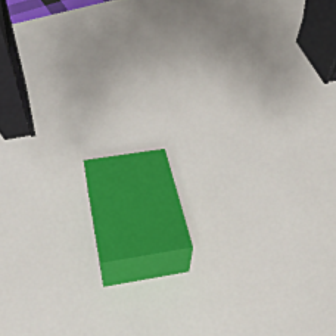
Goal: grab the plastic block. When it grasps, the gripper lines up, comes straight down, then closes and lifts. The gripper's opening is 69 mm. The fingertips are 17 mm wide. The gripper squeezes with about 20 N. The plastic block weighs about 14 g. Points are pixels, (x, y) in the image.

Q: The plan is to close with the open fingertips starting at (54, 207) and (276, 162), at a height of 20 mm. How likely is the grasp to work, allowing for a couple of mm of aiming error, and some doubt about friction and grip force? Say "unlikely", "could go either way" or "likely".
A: unlikely
